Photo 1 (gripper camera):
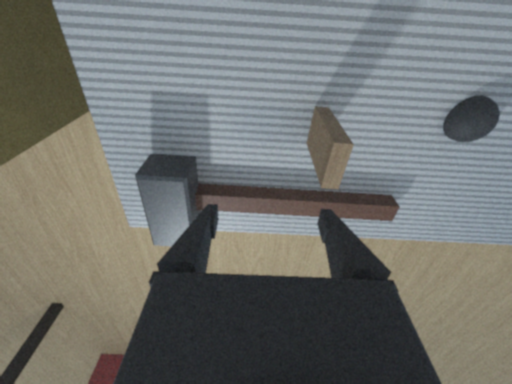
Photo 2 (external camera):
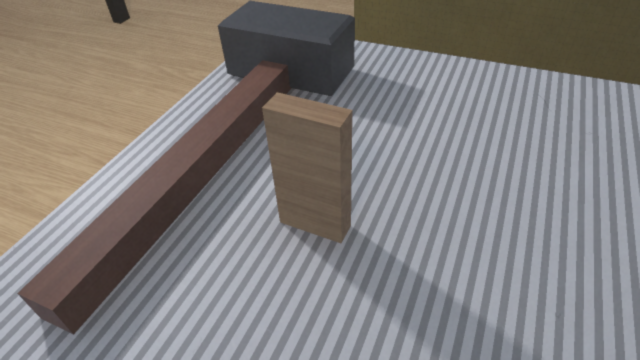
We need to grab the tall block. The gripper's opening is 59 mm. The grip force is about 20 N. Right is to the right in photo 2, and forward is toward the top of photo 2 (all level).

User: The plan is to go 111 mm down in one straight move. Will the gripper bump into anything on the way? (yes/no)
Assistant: yes
